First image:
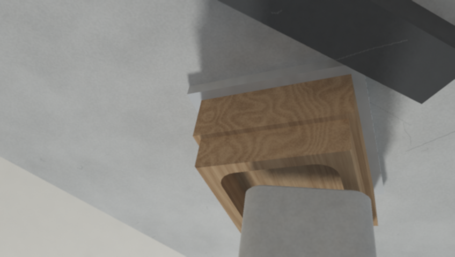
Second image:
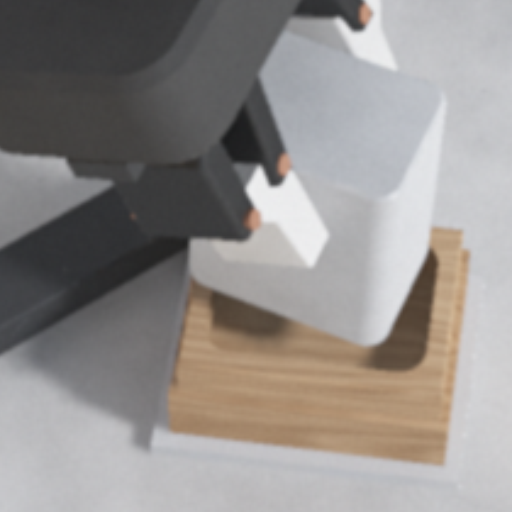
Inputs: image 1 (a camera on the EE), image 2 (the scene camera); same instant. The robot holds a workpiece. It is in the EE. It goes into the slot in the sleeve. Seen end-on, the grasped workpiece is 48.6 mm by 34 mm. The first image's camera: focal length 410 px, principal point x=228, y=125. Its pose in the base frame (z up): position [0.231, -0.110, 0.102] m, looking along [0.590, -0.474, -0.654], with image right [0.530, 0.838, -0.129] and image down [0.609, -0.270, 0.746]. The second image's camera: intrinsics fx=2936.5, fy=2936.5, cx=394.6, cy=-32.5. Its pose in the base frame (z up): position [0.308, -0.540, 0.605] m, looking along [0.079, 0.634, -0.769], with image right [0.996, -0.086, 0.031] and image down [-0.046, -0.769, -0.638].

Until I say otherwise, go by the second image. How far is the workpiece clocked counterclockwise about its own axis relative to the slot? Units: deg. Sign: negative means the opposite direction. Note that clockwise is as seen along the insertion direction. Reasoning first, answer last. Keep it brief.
Across its leading end, its midline runs from x=216, y=224 to x=403, y=294
Matched to the slot, that would run from x=209, y=245 to x=409, y=272
So it's rolled about 15° clockwise
So: -15

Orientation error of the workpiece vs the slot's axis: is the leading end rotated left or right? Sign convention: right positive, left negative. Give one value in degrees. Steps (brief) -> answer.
Leading end at x=309, y=259
50 mm back along its center line: x=318, y=133
If it were straight, that would be at x=311, y=130
The difference has a component of 6.8 px right
At about 4.59 px/mm, that's 6.8 / 4.59 = 1.5 mm
Its back end leans asin(1.5 / 50) = 2° that way, so its leading end points left
So: -2

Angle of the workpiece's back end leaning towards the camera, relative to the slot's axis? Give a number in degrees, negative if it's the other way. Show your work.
Leading end at x=309, y=259
50 mm back along its center line: x=318, y=133
If it were straight, that would be at x=311, y=130
The difference has a component of 2.6 px towards the camera
At about 3.7 px/mm, that's 2.6 / 3.7 = 0.7 mm
Its back end leans asin(0.7 / 50) = 1° that way, so its leading end points away from the camera
So: 1

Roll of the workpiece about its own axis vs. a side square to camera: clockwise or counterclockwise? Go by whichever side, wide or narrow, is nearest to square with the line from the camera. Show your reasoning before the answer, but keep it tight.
Across its leading end, its midline runs from x=216, y=224 to x=403, y=294
Square to the camera, that would run from x=208, y=252 to x=410, y=266
So it's rolled about 20° clockwise
So: clockwise

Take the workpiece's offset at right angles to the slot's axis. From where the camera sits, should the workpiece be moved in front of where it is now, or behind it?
in front

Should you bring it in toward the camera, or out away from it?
In toward the camera
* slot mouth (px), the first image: x=293, y=213
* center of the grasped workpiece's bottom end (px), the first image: x=303, y=226
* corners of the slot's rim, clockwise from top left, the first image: x=214, y=174, x=336, y=161, x=360, y=245, x=262, y=249
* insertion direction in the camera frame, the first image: [0.13, -0.75, 0.65]
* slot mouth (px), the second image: x=323, y=295
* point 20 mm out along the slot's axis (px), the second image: x=324, y=246
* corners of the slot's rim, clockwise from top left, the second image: x=226, y=217, x=441, y=243, x=423, y=375, x=200, y=348
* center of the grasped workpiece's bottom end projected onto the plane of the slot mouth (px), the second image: x=309, y=277
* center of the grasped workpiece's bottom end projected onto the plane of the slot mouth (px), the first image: x=303, y=206
